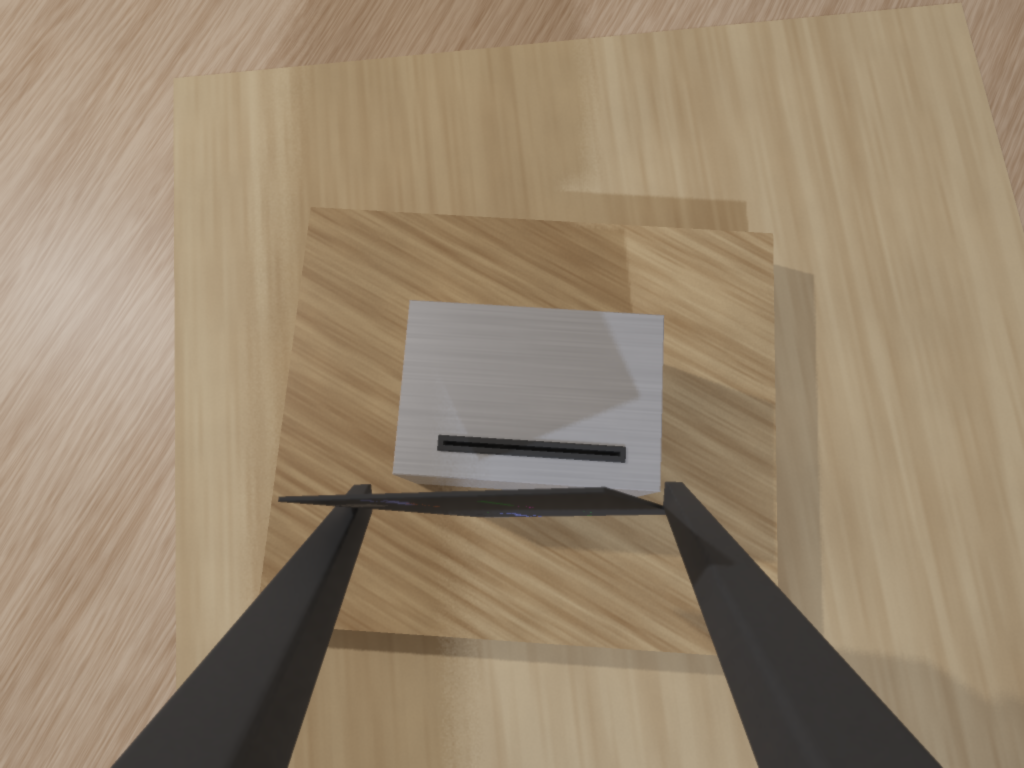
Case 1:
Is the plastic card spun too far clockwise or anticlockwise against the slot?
anticlockwise
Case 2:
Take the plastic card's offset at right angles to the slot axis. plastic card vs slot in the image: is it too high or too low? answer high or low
low
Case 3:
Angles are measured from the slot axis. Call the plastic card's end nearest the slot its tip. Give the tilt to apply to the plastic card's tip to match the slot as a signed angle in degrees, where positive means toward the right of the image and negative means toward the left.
-20°
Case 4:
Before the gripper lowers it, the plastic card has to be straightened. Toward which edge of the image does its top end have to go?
Right
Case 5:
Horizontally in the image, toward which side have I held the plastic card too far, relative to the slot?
The right.
